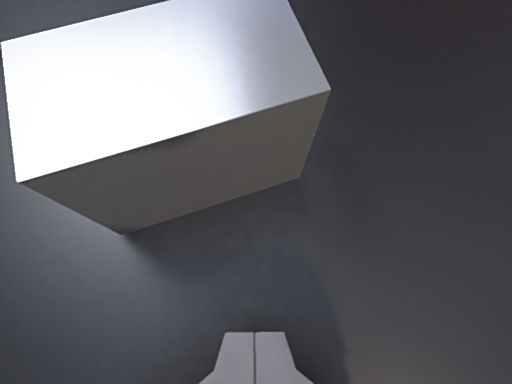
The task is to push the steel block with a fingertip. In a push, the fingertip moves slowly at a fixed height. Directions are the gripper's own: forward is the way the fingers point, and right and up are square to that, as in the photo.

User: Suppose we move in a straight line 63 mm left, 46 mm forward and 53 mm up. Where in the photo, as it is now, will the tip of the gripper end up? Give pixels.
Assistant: (84, 141)

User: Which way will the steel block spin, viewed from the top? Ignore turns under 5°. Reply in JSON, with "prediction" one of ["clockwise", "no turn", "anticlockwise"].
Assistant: {"prediction": "clockwise"}
